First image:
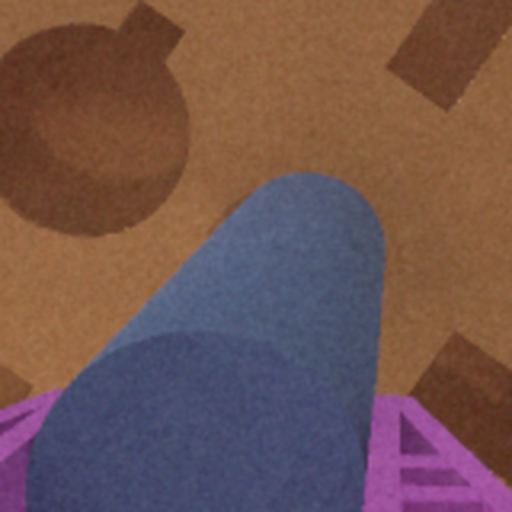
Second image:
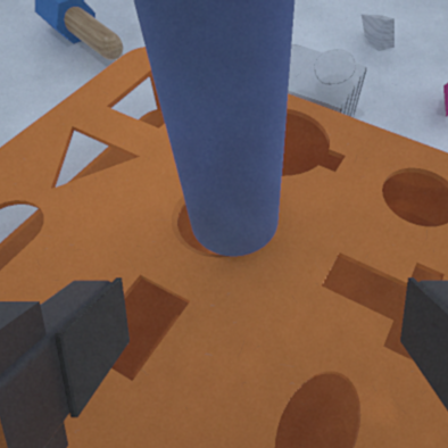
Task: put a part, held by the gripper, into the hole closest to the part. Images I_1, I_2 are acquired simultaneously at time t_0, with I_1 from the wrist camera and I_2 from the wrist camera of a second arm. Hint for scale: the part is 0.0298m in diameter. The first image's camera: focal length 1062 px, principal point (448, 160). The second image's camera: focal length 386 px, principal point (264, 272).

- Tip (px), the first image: (306, 250)
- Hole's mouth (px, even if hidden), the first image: (286, 273)
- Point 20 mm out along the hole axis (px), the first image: (270, 295)
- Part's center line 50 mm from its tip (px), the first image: (275, 321)
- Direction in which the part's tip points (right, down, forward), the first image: [-0.04, -0.12, 0.99]
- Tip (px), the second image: (234, 219)
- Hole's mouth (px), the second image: (219, 217)
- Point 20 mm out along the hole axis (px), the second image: (216, 176)
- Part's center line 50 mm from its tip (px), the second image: (223, 87)
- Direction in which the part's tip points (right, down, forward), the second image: [-0.02, 0.48, 0.88]
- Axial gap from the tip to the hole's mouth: 4 mm
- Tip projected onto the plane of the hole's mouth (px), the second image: (235, 225)
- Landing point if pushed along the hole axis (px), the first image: (309, 247)
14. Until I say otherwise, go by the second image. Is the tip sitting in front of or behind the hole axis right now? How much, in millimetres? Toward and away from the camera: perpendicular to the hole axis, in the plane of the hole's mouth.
In front, 4 mm
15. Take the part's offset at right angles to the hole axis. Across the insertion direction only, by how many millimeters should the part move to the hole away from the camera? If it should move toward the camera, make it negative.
+4 mm
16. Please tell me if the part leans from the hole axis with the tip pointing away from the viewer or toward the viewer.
Away
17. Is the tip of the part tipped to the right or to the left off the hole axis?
Right
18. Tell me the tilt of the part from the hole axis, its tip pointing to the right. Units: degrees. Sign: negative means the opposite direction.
2
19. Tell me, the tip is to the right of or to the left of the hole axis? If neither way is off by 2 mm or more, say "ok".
Right
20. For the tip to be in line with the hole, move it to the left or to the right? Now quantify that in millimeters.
Left, 5 mm
